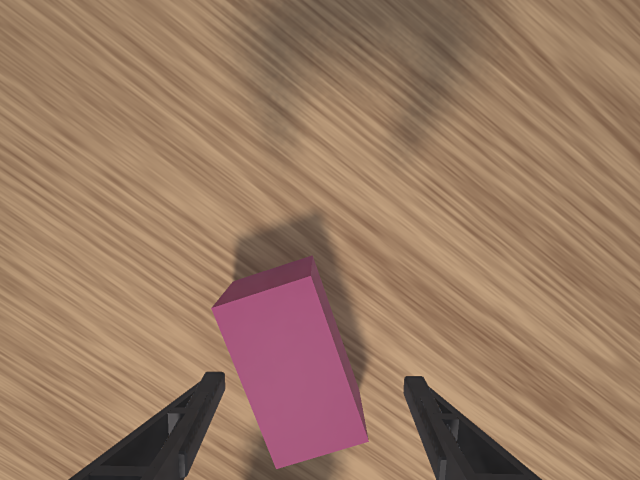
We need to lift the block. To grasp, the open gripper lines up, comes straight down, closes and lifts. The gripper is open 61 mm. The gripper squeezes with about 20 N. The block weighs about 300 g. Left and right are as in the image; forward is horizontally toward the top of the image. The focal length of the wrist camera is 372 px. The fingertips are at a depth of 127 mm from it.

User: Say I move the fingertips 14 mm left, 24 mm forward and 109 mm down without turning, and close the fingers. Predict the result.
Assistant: The fingers miss it, and close on air.

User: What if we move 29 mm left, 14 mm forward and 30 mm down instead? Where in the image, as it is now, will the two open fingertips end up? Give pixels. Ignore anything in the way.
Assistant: (172, 310) and (319, 313)

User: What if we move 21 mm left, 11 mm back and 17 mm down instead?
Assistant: (183, 383) and (338, 387)

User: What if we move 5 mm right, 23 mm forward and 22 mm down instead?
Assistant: (250, 297) and (407, 301)

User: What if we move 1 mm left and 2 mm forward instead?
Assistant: (222, 376) and (400, 380)

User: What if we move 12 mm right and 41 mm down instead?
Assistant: (274, 331) and (410, 334)

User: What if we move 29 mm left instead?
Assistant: (141, 381) and (319, 385)

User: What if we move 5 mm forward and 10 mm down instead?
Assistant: (231, 354) and (398, 358)

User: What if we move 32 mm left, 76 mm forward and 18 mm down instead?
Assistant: (138, 155) and (310, 160)
